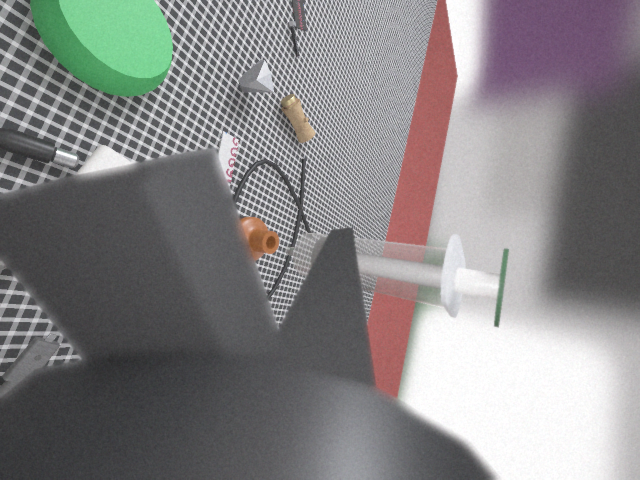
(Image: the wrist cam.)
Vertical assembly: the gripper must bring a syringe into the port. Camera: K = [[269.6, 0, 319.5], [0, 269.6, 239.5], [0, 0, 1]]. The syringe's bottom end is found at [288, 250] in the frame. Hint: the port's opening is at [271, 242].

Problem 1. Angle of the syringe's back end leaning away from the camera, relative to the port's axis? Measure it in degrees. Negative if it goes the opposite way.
0
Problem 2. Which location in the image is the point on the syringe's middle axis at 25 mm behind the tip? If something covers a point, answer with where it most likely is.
[324, 256]
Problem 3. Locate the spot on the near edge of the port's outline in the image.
[266, 241]
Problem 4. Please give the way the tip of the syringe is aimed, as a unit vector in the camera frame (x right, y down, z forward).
[-0.81, -0.11, 0.57]
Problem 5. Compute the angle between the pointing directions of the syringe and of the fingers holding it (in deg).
63
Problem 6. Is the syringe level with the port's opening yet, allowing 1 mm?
no
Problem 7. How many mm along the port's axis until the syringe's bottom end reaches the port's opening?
15.7 mm
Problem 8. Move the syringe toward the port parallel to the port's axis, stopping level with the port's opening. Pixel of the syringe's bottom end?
[268, 247]
